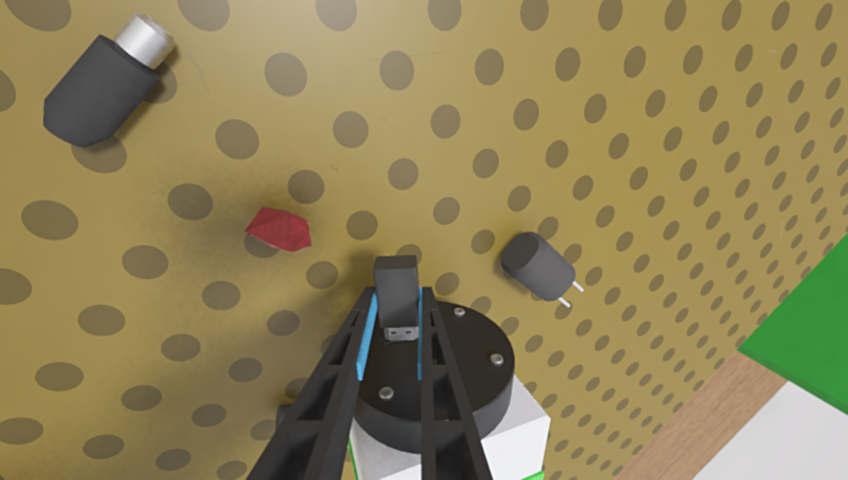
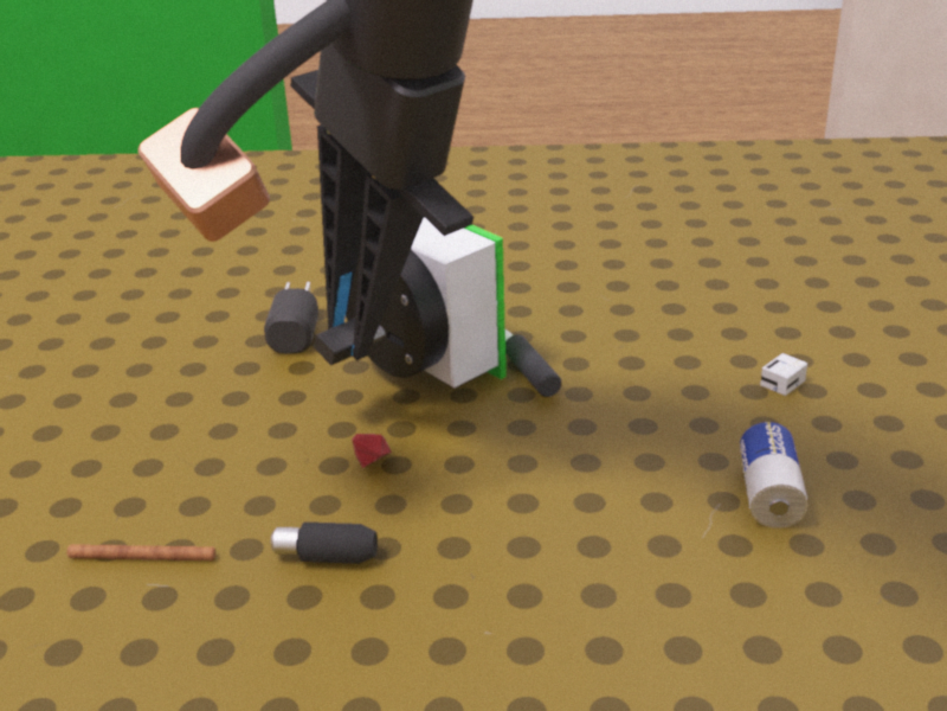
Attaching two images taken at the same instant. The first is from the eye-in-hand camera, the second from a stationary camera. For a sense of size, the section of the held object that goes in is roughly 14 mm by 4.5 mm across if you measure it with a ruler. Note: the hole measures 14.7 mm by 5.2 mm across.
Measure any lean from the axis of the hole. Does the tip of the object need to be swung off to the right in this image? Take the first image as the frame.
No.
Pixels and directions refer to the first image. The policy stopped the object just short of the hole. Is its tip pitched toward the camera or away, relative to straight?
Its tip is pitched away from the camera.
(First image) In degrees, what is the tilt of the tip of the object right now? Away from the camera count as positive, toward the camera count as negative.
+2.1°
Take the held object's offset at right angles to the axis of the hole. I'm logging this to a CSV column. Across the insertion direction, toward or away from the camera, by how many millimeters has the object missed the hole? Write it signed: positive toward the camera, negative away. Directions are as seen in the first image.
12.4
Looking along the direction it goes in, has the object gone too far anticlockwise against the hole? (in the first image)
No
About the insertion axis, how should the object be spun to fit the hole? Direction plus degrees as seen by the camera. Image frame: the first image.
CCW 20.8°
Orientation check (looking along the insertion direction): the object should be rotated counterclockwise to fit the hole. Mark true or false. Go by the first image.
True
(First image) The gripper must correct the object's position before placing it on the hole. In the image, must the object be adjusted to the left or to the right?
To the left
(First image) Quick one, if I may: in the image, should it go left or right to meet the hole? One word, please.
left
